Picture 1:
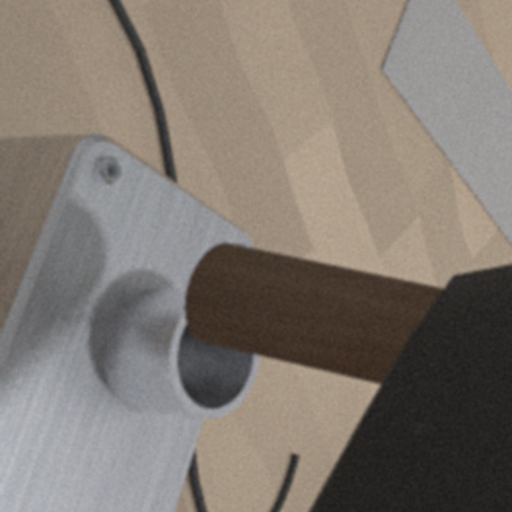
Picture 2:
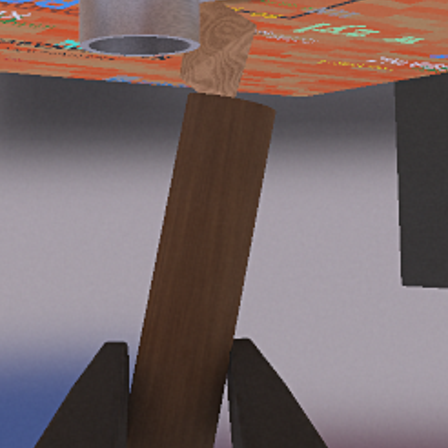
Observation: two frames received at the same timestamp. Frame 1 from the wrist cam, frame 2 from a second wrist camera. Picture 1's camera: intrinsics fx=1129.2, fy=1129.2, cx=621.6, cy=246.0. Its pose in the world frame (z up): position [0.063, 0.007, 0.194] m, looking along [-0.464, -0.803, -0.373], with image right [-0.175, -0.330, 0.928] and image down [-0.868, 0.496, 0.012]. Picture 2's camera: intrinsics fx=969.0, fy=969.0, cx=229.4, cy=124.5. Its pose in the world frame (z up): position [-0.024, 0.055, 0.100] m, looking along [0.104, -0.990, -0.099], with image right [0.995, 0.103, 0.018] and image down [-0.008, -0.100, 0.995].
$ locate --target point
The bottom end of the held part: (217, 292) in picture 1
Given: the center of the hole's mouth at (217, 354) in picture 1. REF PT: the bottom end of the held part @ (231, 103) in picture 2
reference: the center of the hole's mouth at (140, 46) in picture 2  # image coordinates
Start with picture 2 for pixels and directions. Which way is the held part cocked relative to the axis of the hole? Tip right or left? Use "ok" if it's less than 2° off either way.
Right
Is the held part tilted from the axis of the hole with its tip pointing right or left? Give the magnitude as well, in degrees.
Right, 12°
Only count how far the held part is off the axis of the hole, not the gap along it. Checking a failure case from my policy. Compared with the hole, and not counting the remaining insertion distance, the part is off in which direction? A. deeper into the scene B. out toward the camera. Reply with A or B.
B
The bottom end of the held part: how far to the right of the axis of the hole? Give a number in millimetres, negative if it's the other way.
15.0
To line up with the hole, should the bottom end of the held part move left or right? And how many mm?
Left, 15.0 mm
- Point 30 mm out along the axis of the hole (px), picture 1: (381, 364)
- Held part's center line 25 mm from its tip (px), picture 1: (374, 327)
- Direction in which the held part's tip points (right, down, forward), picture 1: [-0.95, -0.18, 0.26]
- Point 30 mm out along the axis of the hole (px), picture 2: (141, 226)
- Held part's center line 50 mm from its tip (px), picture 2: (172, 413)
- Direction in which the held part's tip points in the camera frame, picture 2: [0.19, -0.98, 0.10]
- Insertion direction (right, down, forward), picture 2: [-0.02, -0.99, 0.10]
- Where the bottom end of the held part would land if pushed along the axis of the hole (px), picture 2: (230, 40)
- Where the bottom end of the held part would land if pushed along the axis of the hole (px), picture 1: (161, 290)
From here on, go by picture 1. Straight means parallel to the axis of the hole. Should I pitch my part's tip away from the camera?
Yes.
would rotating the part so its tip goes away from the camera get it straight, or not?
yes
